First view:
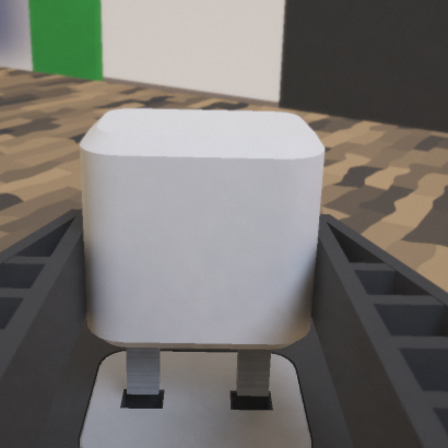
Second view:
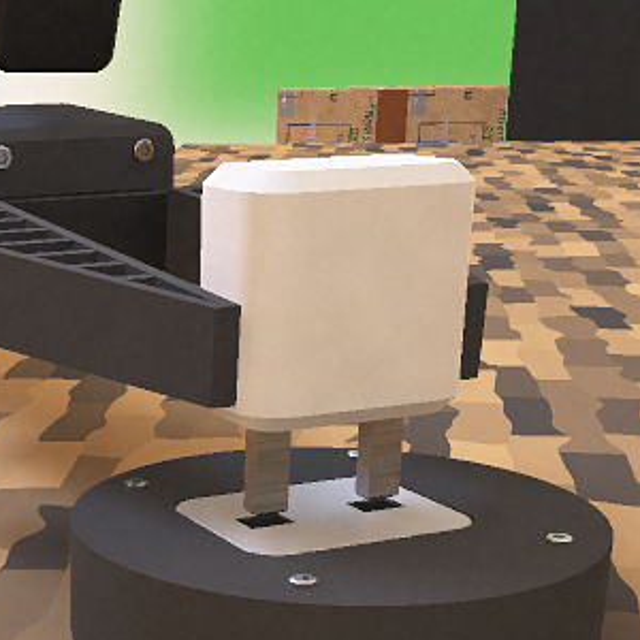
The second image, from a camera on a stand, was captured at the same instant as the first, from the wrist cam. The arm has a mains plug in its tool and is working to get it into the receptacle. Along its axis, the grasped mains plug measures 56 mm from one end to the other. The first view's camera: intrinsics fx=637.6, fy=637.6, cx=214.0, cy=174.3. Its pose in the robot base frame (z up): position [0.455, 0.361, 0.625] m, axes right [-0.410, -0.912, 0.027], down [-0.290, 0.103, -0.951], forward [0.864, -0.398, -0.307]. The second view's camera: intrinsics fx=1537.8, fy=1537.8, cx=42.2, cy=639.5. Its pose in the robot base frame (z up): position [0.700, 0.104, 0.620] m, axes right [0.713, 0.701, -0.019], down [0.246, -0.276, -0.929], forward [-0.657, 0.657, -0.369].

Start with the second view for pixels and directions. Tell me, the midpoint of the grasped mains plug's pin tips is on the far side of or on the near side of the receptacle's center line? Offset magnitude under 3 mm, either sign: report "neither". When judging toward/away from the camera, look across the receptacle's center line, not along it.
neither

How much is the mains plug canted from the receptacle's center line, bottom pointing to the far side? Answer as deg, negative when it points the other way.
-0.1

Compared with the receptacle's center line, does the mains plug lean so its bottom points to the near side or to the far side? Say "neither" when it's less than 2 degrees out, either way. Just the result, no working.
neither
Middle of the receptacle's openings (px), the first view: (197, 399)
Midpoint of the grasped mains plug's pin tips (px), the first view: (197, 390)
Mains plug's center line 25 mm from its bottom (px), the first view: (200, 280)
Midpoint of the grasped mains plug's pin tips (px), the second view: (321, 503)
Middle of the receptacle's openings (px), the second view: (320, 512)
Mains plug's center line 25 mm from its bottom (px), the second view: (329, 358)
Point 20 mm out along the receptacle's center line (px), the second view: (326, 397)
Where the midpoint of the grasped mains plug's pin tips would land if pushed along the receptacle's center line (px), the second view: (321, 513)
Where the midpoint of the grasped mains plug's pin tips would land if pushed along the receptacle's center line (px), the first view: (197, 398)
